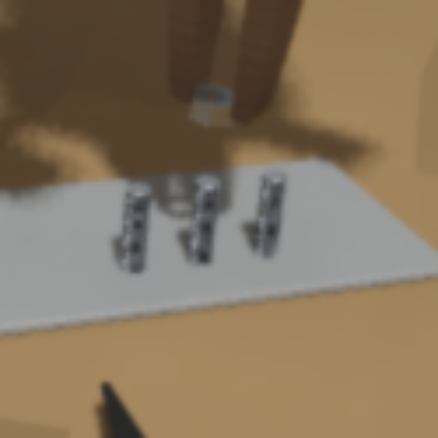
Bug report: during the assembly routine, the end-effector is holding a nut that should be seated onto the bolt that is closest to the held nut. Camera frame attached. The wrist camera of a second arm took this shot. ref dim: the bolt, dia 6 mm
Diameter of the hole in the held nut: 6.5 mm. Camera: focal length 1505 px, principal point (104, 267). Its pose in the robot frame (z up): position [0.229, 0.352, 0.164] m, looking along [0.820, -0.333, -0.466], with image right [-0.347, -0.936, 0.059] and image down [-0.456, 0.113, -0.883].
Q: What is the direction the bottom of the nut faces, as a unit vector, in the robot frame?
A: [0.12, 0.00, -0.99]
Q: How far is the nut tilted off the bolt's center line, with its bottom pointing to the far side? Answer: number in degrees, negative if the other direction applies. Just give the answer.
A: +6
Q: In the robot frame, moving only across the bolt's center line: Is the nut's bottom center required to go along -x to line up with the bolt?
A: yes
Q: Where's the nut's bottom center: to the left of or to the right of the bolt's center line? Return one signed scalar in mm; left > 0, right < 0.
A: 0
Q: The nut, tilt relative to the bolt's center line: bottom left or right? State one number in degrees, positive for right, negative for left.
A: -3
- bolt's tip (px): (207, 180)
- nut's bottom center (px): (212, 116)
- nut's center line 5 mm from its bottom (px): (215, 96)
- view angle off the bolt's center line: 66°
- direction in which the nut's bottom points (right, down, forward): [-0.10, 0.82, 0.56]
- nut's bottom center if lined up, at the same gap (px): (213, 121)
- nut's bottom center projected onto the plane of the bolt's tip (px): (206, 175)
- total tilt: 7°
